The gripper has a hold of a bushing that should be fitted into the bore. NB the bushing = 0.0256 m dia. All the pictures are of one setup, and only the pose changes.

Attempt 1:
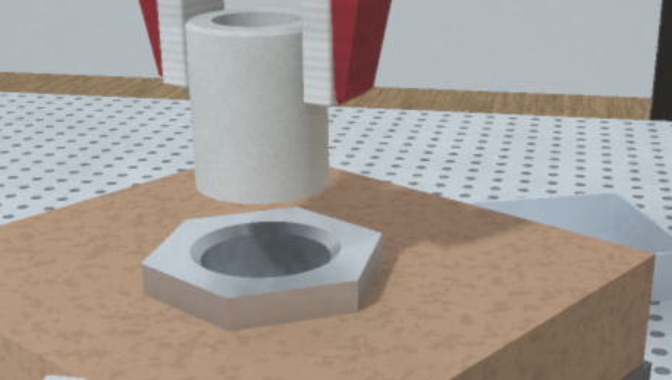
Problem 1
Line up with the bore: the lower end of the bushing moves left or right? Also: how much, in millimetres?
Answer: 0 mm
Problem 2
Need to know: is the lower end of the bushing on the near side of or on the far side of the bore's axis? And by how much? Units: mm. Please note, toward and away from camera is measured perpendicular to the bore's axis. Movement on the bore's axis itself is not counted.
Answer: 0 mm
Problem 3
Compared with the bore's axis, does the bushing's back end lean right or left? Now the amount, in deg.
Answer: 0°
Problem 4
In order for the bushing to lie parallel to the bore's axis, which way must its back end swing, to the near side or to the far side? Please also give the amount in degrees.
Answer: 0°
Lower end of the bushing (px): (262, 181)
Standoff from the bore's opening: 14 mm

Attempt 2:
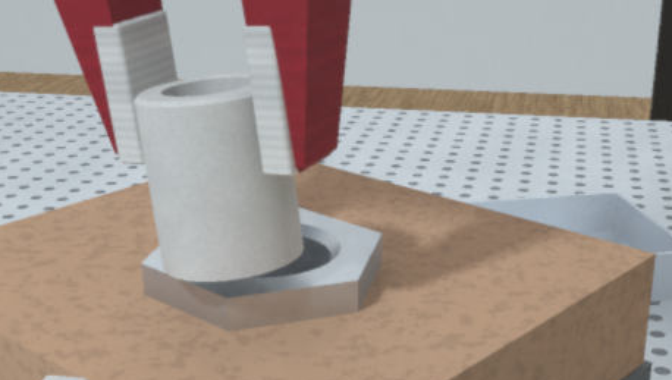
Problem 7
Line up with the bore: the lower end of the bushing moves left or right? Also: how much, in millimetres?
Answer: 6 mm right
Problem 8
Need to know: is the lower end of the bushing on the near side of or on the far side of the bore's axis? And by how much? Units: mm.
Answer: 16 mm to the near side
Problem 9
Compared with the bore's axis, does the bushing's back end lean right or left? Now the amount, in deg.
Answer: 5° left
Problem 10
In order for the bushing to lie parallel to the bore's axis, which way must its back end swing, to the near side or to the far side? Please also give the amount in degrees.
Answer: 4° to the near side
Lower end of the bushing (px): (233, 256)
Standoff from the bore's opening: 5 mm

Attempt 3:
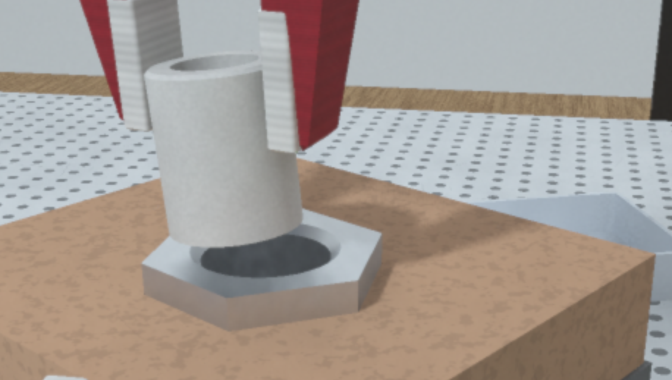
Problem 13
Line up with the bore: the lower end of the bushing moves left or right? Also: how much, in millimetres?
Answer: 5 mm right
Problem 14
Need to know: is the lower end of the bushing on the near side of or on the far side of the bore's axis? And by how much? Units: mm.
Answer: 4 mm to the near side
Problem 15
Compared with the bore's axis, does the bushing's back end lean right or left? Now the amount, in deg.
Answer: 5° left
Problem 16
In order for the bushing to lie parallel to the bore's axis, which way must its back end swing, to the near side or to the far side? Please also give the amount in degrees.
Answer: 3° to the near side
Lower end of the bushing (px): (236, 224)
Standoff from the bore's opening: 7 mm

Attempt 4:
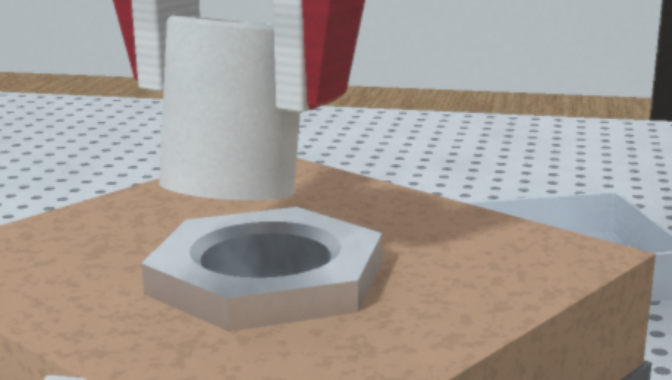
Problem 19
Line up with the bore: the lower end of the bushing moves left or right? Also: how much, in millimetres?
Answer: 7 mm right
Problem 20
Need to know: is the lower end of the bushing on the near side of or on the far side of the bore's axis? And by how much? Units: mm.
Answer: 1 mm to the near side
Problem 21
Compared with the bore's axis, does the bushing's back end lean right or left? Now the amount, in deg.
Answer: 7° right
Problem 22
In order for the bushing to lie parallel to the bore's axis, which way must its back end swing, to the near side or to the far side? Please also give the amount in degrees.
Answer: 9° to the near side
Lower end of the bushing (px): (227, 187)
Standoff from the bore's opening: 13 mm
